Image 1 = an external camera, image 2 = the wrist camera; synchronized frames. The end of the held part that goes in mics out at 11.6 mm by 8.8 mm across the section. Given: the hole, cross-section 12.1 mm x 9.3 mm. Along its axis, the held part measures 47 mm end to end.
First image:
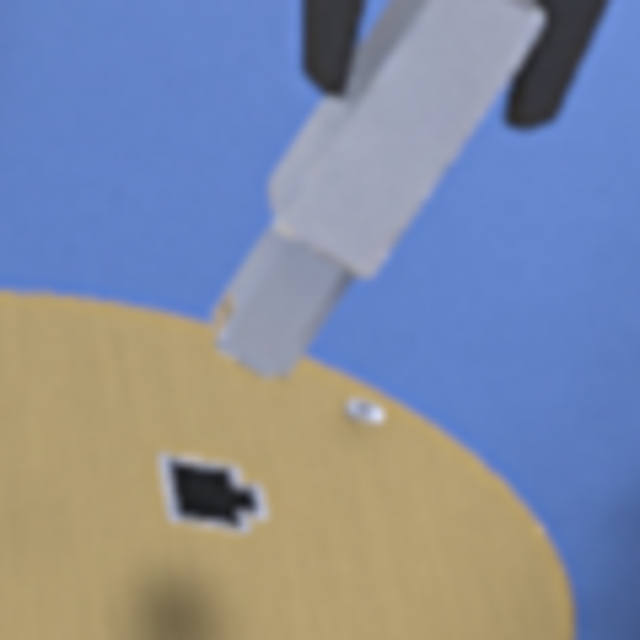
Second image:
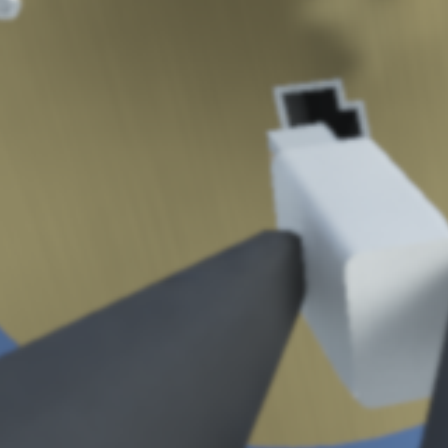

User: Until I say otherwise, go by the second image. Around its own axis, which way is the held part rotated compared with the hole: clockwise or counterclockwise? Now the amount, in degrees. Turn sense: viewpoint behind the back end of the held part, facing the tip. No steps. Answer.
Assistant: 6.5° clockwise

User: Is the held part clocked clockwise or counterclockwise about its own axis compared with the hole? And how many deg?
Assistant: 6.5° clockwise

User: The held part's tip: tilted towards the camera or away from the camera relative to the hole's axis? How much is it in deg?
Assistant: 14.0° away

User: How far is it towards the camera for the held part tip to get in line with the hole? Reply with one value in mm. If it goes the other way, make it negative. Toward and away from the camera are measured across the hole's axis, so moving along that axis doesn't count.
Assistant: -2.6

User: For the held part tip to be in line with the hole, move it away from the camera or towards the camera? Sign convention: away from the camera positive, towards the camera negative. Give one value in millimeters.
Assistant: 2.6

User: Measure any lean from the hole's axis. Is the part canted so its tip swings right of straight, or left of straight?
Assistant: Left

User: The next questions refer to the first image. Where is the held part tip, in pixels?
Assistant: [239, 346]

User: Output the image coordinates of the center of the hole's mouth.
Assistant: [204, 493]

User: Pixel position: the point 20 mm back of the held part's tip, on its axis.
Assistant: [343, 193]

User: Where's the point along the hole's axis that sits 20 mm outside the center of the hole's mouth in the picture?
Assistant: [249, 334]

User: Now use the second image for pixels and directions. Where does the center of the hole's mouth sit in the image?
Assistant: [317, 131]

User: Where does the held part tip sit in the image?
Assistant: [300, 174]

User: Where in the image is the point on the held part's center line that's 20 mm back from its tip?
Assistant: [340, 228]

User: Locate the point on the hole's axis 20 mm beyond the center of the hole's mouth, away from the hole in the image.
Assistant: [302, 207]

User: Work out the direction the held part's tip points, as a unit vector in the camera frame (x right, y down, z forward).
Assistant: [-0.36, -0.32, 0.87]

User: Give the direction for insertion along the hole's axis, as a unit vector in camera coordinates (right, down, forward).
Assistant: [-0.04, -0.50, 0.87]

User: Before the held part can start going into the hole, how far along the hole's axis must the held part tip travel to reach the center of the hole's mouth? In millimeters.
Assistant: 16.9 mm

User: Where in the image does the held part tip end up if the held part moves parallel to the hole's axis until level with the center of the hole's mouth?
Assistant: [313, 112]

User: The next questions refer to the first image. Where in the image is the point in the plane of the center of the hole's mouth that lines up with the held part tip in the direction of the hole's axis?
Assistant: [201, 480]
